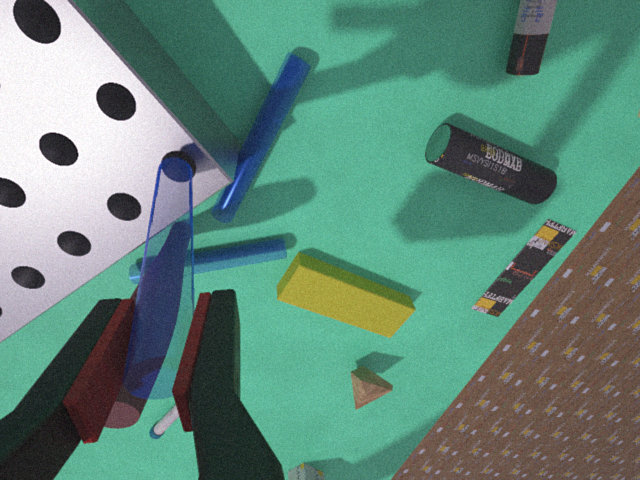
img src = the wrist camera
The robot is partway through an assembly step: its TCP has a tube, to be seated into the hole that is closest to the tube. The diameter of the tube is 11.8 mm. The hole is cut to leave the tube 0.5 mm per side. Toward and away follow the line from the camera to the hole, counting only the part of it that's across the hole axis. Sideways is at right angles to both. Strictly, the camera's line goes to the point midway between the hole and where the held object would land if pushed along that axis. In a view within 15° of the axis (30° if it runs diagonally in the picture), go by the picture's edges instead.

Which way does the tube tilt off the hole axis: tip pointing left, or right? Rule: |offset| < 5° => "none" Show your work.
Tip at (175, 171)
50 mm back along its center line: (169, 252)
If it were straight, that would be at (134, 251)
The difference has a component of 31.9 px right
At about 4.24 px/mm, that's 31.9 / 4.24 = 7.5 mm
Its rear end leans asin(7.5 / 50) = 9° that way, so its tip points left
Answer: Left
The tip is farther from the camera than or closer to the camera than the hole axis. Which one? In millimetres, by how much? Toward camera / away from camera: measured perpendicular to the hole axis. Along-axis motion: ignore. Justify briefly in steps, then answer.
Tip at (175, 171), hole at (178, 166)
Gap along the axis ≈ 7.4 mm
Pushed straight in, it lands at (179, 164)
Its miss has a component of 2.8 px closer to the camera
Scale that way ≈ 2.39 px/mm
Offset = 2.8 / 2.39 = 1.2 mm
Answer: Closer, 1.2 mm
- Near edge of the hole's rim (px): (185, 153)
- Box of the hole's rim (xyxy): [160, 150, 196, 182]
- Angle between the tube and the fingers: 12°
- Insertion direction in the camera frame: [-0.11, -0.55, 0.83]
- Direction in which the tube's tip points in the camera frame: [-0.27, -0.56, 0.78]
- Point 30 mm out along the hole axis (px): (159, 204)
